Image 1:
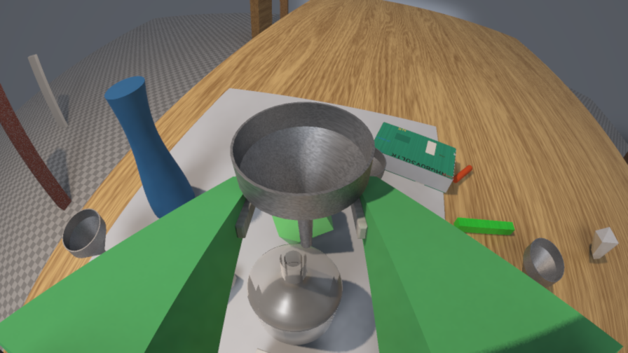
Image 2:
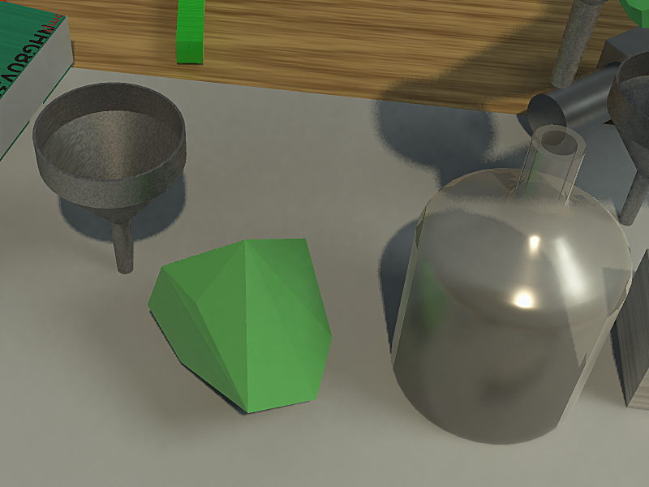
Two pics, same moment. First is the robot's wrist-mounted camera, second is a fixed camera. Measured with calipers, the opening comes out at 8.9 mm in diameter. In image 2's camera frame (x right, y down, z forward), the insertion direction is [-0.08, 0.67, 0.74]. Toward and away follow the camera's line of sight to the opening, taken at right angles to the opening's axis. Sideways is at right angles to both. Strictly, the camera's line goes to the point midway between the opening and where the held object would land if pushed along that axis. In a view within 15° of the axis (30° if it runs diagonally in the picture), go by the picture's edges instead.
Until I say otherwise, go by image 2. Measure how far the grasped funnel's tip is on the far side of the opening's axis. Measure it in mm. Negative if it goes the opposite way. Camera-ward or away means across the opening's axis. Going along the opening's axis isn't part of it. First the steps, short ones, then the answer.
Image 2: lower end at [560, 81], opening at [559, 142]
Image 1: lower end at [306, 243], opening at [293, 258]
Let g be the gap along the axis, d the offset away from image 2's camera, and s the offset to the right in image 2
s ≈ -4.0 mm
In image 2 it looks 13.6 mm out along the axis: 0.78 g + 0.63 d + 0.01 s = 13.6
In image 1 it looks 6.6 mm out along the axis: 0.44 g - 0.52 d - 0.73 s = 6.6
Solving: g = 13.8 mm, d = 4.6 mm
Answer: +4.6
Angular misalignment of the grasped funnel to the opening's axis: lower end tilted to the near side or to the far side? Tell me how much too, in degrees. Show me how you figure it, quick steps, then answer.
Lower end at [560, 81]
20 mm back along its center line: [585, 10]
If it were straight, that would be at [584, 8]
The difference has a component of 1.9 px to the near side
At about 2.53 px/mm, that's 1.9 / 2.53 = 0.8 mm
Its upper end leans asin(0.8 / 20) = 2° that way, so its lower end points to the far side
Answer: far side, 2 deg
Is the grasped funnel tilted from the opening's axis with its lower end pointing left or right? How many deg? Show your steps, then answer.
Lower end at [560, 81]
20 mm back along its center line: [585, 10]
If it were straight, that would be at [584, 8]
The difference has a component of 2.0 px right
At about 4.69 px/mm, that's 2.0 / 4.69 = 0.4 mm
Its upper end leans asin(0.4 / 20) = 1° that way, so its lower end points left
Answer: left, 1 deg
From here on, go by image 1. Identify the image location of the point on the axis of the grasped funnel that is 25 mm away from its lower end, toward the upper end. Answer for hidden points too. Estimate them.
[304, 210]
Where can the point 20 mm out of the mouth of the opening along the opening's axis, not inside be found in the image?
[292, 237]
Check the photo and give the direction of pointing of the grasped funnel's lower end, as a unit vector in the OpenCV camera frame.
[0.00, 0.69, 0.73]
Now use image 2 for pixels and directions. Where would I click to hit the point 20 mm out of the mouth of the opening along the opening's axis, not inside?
[581, 76]
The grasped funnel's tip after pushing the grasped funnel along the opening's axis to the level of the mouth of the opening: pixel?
[546, 126]
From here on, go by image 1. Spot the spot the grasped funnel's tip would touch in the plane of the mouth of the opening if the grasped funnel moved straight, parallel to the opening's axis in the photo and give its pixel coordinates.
[305, 257]
